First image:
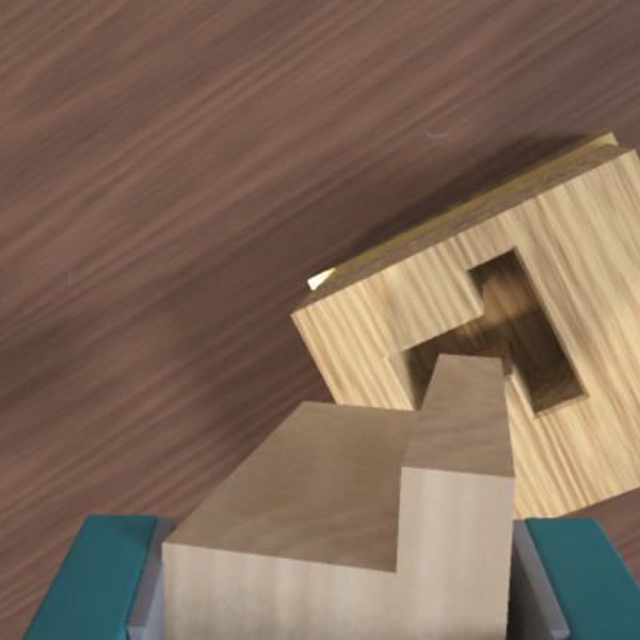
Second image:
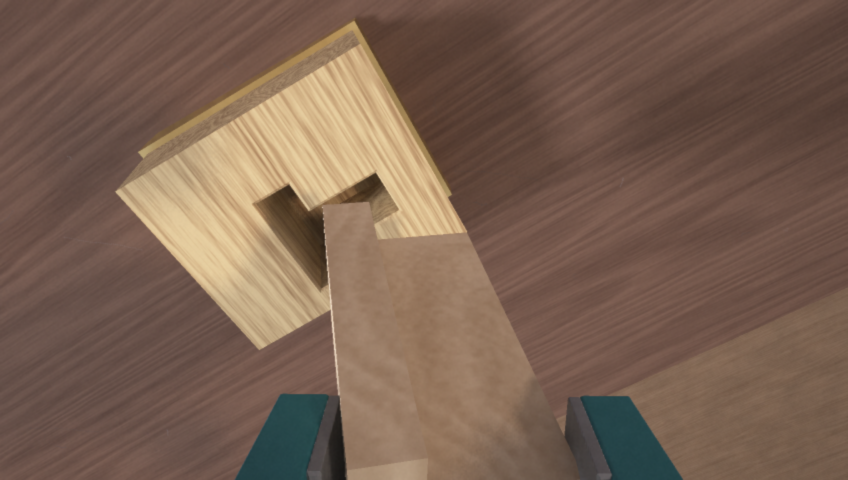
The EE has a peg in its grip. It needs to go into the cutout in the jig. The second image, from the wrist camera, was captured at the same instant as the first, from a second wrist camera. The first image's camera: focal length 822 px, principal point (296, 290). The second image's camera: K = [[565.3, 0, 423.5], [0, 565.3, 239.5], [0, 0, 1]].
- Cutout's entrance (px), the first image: (473, 356)
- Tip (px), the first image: (396, 445)
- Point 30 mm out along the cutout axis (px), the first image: (473, 397)
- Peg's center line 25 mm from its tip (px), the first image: (380, 485)
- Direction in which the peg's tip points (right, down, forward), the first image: [0.22, -0.08, 0.97]
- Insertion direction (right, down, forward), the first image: [0.21, -0.21, 0.96]
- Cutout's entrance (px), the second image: (338, 221)
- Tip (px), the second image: (397, 260)
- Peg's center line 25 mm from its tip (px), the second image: (414, 321)
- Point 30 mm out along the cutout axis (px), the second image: (343, 262)
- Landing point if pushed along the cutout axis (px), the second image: (380, 200)
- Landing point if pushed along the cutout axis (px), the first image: (412, 377)
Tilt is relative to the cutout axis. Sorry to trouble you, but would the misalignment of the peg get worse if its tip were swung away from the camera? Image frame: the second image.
No
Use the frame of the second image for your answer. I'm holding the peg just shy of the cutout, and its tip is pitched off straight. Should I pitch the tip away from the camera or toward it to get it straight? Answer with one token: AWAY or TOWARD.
AWAY
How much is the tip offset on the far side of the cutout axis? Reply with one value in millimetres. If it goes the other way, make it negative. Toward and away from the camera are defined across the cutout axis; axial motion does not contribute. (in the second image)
-4.7
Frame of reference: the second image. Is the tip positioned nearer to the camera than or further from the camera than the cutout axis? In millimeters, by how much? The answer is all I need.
4.7 mm nearer
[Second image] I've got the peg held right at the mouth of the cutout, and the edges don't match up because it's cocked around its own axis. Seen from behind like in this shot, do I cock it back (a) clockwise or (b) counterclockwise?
b
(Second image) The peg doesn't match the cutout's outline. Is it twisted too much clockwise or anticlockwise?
clockwise
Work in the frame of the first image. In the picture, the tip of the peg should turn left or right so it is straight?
left
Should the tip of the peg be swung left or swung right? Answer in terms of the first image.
It should be swung left.
